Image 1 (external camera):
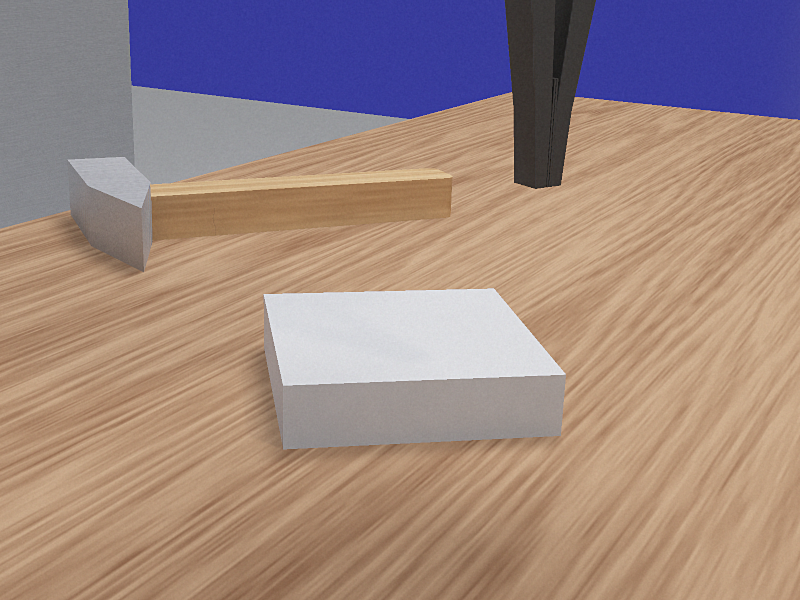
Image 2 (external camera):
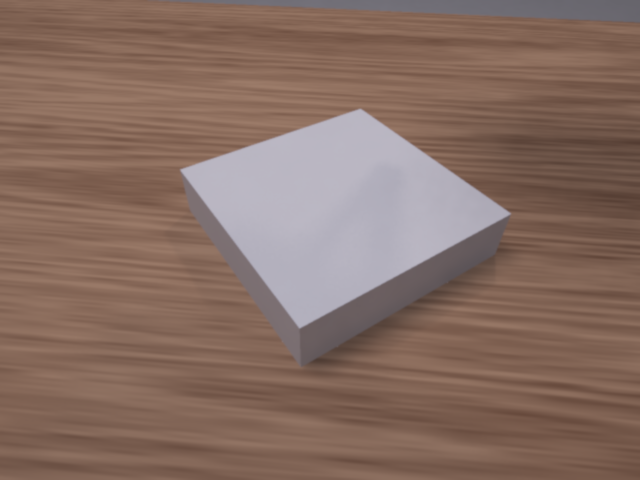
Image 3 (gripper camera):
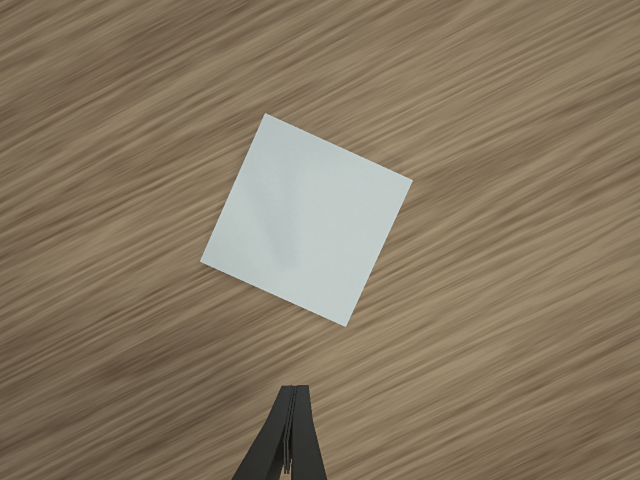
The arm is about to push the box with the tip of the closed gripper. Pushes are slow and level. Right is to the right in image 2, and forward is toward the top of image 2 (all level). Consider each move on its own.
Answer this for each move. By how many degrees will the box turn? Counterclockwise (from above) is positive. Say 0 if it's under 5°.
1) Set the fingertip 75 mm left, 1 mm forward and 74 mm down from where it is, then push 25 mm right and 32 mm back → 0
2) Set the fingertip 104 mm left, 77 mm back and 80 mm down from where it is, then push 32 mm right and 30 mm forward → -14
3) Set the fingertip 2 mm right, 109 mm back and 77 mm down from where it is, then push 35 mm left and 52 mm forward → 0
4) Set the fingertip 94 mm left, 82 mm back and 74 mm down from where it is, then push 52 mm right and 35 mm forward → -11
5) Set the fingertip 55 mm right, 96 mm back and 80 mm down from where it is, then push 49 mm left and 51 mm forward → 20
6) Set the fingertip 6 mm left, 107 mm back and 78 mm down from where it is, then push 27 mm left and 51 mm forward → 0
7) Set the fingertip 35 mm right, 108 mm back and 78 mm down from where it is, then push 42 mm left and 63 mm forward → 27
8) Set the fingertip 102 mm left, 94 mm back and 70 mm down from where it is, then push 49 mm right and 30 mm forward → 0
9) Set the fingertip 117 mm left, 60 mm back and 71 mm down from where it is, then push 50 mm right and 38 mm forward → -28
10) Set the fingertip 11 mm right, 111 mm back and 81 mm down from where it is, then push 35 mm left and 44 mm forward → 0
